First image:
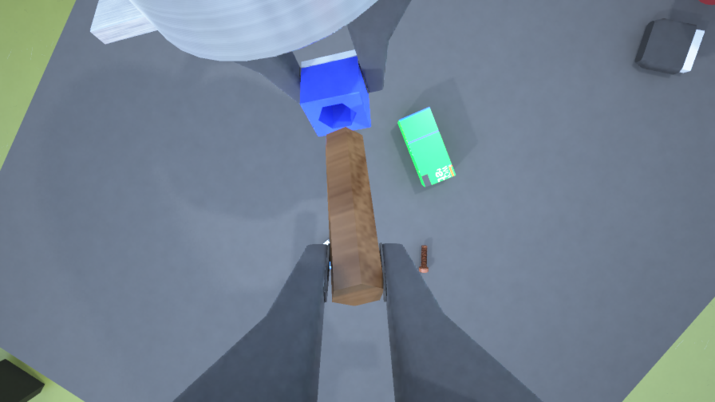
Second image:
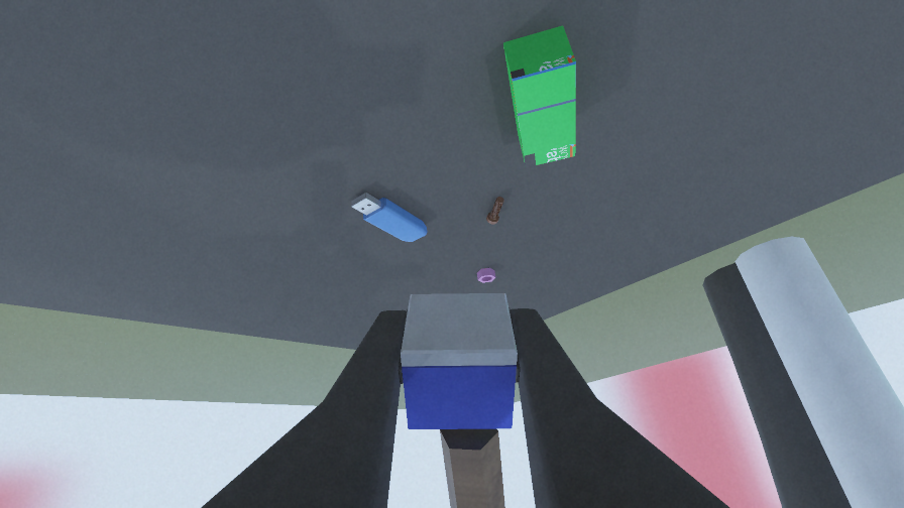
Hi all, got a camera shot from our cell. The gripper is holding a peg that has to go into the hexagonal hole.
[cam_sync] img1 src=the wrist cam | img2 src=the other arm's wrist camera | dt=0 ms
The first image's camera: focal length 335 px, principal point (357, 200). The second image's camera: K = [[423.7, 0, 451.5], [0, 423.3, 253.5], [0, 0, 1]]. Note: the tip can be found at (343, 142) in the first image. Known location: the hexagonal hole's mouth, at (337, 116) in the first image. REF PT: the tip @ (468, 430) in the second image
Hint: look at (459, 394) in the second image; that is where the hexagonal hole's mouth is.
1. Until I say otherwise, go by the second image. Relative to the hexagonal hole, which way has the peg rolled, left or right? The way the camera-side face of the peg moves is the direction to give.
left

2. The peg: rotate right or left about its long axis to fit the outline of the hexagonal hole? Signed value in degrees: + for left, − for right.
-9

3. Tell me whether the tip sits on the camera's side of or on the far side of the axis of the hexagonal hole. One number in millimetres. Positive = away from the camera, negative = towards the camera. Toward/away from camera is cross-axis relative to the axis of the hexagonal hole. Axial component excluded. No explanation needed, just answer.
0

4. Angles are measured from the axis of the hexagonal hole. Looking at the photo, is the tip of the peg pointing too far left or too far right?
It's pointing too far left.

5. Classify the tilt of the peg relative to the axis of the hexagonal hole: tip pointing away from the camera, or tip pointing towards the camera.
away
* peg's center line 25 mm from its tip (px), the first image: (348, 191)
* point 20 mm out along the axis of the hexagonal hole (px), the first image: (338, 157)
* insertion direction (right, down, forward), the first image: [-0.05, -0.90, 0.43]
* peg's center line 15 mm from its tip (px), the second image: (473, 473)
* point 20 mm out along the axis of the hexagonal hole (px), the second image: (460, 445)
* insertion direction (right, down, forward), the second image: [-0.02, -0.88, -0.47]
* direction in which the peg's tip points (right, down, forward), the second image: [-0.11, -0.95, -0.30]
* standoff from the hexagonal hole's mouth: 14 mm
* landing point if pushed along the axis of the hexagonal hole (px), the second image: (468, 393)
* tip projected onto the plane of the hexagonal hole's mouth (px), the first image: (342, 115)

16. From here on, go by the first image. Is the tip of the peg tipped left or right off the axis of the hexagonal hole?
left

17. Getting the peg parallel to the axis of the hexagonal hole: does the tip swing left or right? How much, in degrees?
2 degrees right

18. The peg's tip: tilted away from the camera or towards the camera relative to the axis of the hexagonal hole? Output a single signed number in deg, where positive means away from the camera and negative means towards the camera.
11

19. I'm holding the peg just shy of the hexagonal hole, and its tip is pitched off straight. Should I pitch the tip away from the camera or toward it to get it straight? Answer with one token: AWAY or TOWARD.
TOWARD
